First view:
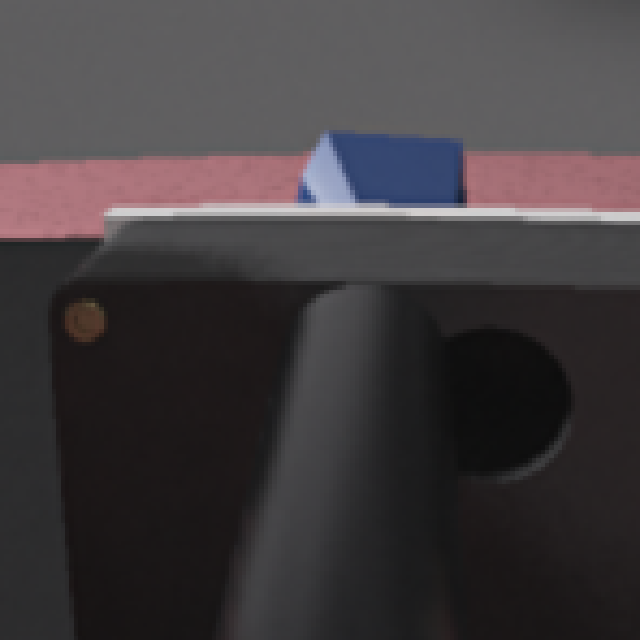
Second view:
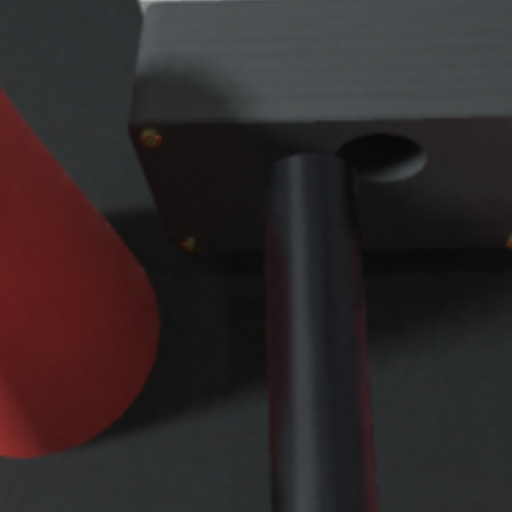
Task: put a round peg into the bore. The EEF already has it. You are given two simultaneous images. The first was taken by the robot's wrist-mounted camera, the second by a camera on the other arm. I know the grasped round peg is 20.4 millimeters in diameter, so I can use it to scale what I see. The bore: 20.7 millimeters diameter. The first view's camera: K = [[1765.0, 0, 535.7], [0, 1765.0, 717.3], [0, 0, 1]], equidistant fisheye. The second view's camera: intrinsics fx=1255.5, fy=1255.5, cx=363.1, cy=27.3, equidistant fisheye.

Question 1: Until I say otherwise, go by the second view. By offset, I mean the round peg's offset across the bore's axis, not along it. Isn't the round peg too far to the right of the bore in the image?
No
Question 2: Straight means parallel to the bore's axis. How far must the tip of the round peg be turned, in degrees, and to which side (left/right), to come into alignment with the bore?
4 degrees, right
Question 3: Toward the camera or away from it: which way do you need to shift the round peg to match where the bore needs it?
Away
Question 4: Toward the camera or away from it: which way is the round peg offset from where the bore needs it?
Toward
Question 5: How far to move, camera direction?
7 mm away from the camera.
